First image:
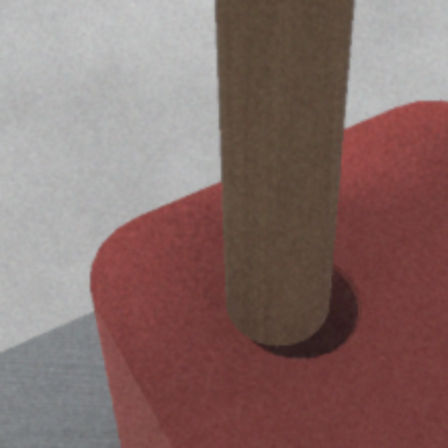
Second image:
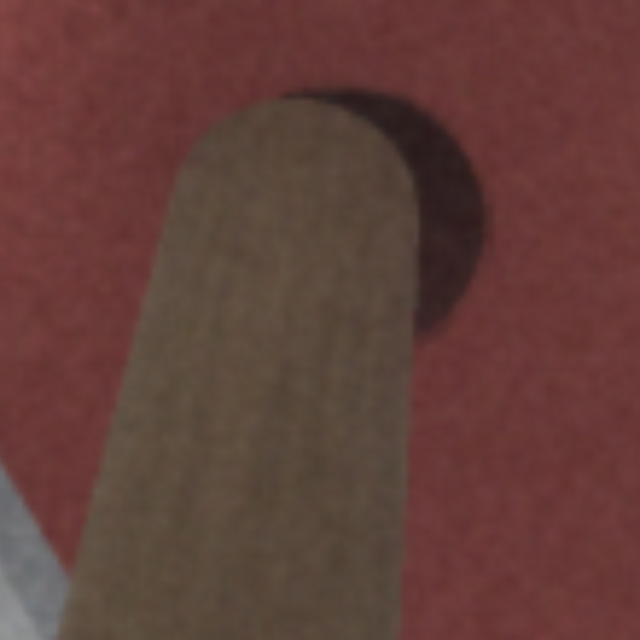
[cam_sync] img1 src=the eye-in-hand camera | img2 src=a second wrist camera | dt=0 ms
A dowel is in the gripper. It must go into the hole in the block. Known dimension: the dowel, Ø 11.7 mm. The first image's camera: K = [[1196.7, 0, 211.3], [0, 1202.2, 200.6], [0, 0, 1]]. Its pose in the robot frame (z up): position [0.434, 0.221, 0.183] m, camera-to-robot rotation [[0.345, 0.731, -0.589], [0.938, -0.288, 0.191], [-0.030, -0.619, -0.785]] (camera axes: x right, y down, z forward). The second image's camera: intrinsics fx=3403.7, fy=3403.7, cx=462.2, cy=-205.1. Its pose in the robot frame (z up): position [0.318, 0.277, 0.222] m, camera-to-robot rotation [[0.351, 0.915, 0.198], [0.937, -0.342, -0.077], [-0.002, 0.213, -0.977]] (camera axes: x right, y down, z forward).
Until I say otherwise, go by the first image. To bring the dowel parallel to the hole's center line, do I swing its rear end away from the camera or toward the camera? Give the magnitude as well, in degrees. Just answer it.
0 degrees
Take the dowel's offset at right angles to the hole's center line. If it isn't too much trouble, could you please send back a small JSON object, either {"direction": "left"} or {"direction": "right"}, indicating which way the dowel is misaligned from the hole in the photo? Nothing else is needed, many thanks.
{"direction": "left"}
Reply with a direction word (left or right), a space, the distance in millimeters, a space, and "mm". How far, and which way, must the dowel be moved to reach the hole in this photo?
right 2.4 mm
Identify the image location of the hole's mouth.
(299,305)
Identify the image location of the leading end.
(277,301)
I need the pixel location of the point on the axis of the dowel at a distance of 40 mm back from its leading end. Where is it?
(283,43)
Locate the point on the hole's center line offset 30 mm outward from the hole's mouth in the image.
(307,126)
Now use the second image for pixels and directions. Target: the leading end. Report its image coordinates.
(294,217)
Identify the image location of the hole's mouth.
(345,226)
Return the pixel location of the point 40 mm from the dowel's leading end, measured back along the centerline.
(237,592)
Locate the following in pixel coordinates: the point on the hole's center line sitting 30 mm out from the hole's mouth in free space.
(317,489)
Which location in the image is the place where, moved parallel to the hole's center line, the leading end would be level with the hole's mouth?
(294,216)
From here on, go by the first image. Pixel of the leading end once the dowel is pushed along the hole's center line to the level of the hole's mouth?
(277,301)
